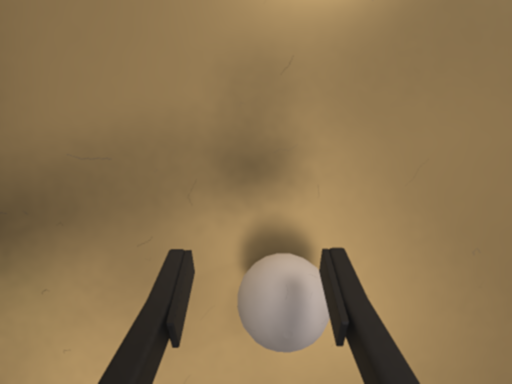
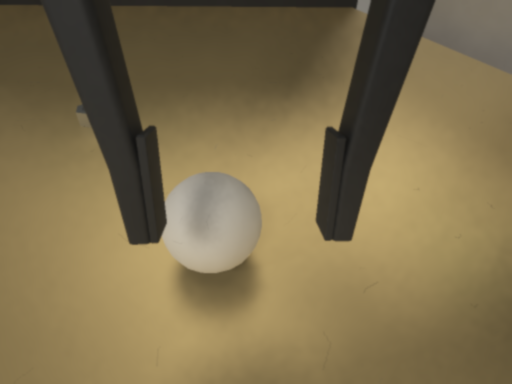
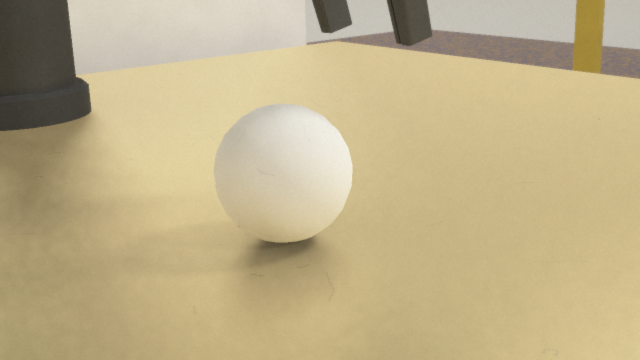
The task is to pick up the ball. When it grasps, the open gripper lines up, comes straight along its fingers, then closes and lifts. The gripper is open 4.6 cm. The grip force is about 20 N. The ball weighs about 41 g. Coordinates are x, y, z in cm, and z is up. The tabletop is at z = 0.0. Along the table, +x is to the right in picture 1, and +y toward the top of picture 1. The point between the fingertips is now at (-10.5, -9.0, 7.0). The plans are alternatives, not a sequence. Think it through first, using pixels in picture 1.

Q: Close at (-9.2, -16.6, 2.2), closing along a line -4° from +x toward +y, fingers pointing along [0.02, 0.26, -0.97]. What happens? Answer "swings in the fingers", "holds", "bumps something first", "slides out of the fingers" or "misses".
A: Open fingertips: (239, 332) and (318, 336)
Their height above the table: 2.2 cm
Way in: clear.
The fingers overlap it by 1.2 cm from their tips.
They meet a corner or a slope.
That's too steep for friction to hold.
Answer: slides out of the fingers

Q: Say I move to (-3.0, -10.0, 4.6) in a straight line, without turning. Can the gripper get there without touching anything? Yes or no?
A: Path of the gripper's tip: (256, 260) to (424, 251)
Height above the table: 7.0 cm to 4.6 cm
Nothing is in the way.
Answer: Yes
